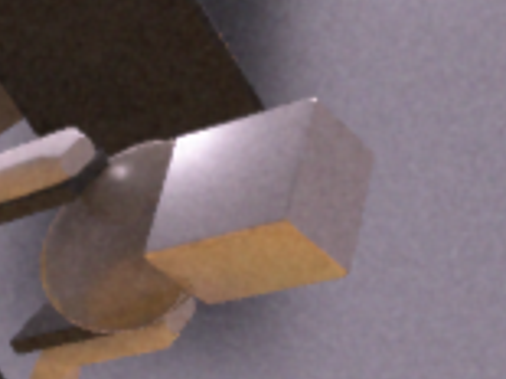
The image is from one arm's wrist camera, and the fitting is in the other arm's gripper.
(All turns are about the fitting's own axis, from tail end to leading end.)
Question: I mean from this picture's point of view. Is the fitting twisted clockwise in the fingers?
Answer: No

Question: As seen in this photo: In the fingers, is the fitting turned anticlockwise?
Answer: Yes

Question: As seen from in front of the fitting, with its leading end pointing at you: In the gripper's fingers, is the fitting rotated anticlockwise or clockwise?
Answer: Anticlockwise

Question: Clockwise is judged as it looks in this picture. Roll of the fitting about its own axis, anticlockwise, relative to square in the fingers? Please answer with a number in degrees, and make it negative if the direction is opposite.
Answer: +24
